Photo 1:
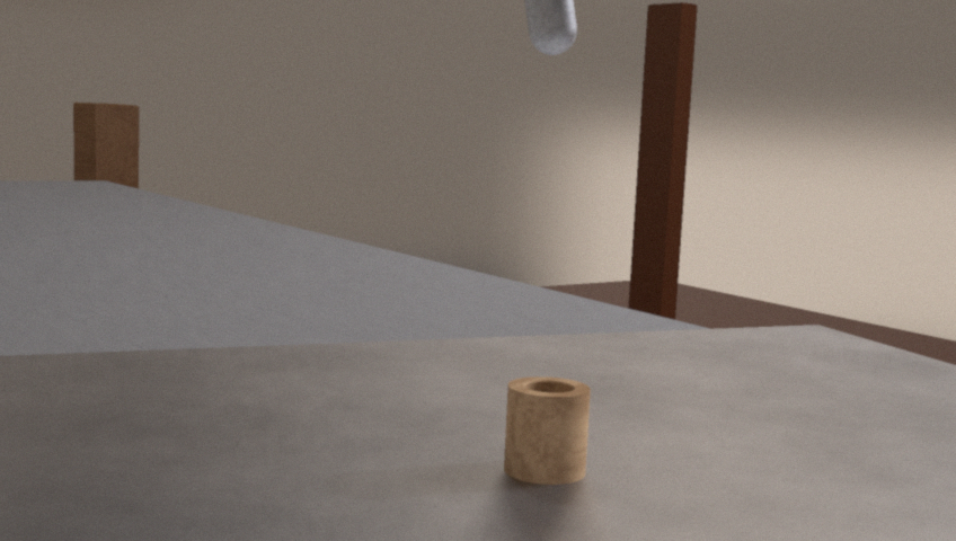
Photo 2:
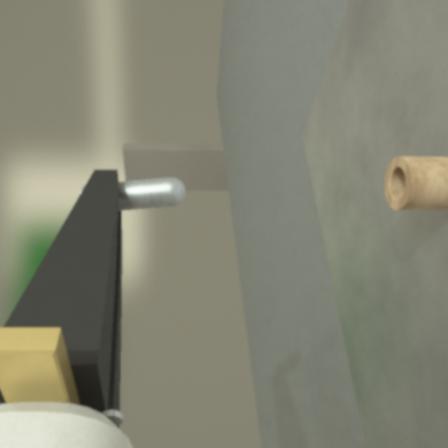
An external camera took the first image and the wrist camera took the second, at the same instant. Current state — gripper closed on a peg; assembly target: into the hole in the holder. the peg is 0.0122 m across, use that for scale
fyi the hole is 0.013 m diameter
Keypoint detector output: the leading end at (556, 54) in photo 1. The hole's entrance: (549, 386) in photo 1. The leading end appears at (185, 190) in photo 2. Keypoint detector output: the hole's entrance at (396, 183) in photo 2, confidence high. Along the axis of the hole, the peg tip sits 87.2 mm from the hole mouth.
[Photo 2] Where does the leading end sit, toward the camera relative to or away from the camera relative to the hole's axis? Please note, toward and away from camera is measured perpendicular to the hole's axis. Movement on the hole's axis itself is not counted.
Away

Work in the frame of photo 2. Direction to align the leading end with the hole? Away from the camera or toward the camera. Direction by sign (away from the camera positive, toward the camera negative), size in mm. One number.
-2.3

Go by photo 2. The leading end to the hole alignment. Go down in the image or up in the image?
Up

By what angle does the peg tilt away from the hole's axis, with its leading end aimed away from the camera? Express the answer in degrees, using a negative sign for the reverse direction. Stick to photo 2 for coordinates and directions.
-10
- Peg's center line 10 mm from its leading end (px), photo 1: (550, 14)
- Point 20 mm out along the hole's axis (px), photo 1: (553, 312)
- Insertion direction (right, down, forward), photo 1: [-0.05, 0.99, 0.14]
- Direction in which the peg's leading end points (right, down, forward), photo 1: [0.15, 0.97, 0.19]
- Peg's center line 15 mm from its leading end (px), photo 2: (150, 193)
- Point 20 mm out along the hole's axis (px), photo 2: (348, 183)
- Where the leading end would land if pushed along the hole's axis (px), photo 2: (393, 191)
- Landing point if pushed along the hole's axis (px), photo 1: (538, 388)

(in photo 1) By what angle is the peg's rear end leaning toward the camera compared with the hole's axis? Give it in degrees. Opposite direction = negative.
+4

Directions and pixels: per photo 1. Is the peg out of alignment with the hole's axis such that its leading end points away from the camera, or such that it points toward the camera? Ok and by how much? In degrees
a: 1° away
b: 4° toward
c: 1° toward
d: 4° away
d

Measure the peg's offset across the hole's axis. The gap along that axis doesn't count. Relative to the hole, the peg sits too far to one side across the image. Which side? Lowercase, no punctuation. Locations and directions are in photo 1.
left

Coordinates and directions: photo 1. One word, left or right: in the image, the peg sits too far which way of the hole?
left
